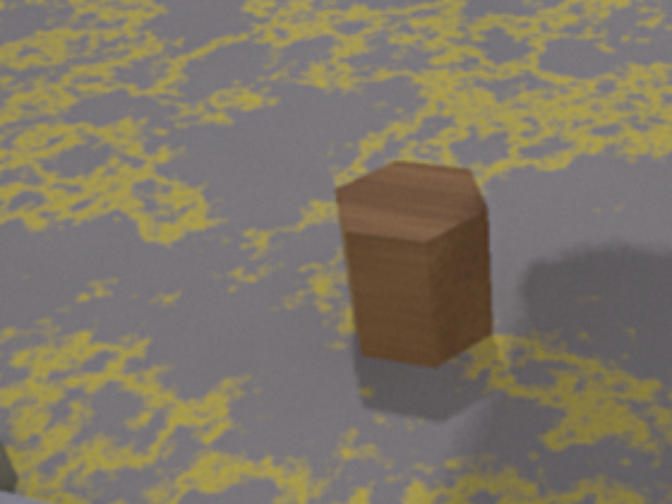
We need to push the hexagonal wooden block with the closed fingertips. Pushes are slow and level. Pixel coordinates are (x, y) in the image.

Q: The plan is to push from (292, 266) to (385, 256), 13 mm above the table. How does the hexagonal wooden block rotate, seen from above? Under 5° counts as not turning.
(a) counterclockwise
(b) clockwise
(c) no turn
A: b
